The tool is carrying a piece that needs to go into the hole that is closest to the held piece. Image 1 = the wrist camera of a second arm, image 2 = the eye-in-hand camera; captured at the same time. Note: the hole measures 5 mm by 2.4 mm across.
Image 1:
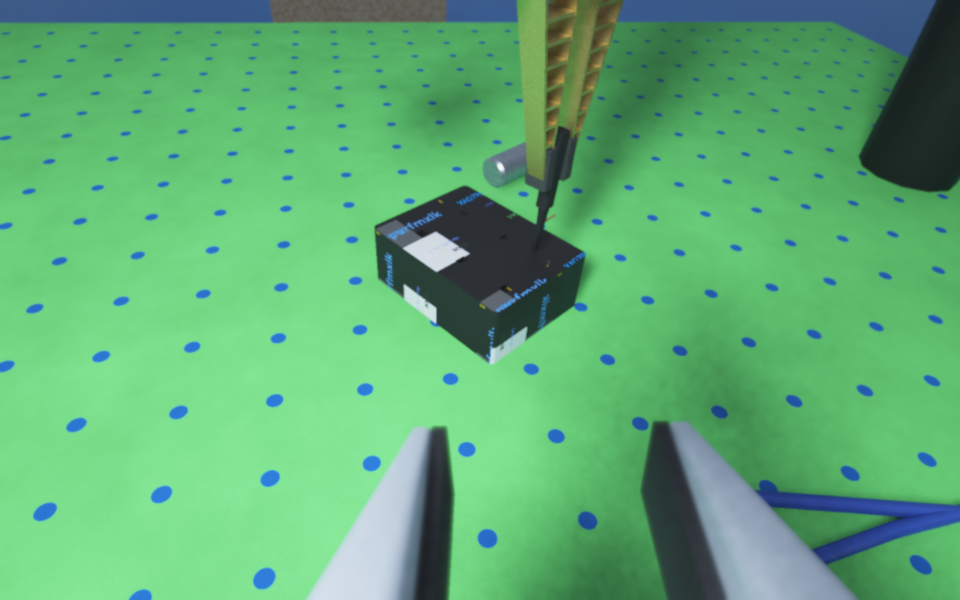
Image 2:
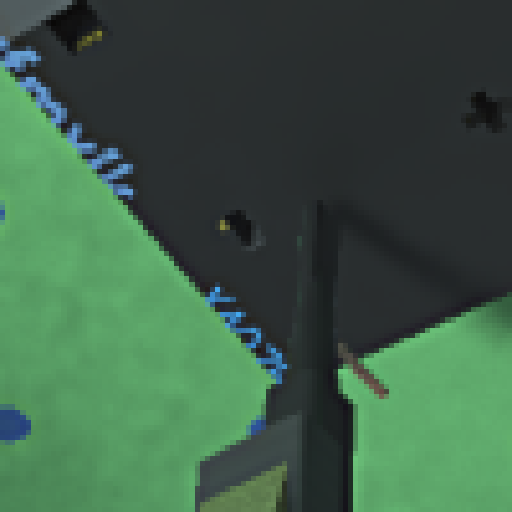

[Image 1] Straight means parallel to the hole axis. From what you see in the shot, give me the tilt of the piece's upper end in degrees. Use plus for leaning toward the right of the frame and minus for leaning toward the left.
3°
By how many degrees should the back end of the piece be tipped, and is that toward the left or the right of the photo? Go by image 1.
3°, toward the left.
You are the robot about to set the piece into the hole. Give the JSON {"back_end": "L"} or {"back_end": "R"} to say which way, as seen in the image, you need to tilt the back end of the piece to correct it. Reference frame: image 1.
{"back_end": "L"}
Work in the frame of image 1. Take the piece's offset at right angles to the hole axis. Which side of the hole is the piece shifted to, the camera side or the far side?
The far side, 6 mm.
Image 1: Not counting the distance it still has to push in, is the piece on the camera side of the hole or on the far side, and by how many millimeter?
On the far side, 6 mm.
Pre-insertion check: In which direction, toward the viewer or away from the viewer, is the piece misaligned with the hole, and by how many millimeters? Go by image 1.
Away from the viewer, 6 mm
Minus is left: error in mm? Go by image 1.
-7 mm
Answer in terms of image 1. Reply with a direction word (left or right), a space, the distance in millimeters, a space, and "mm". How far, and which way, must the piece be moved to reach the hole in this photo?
right 7 mm
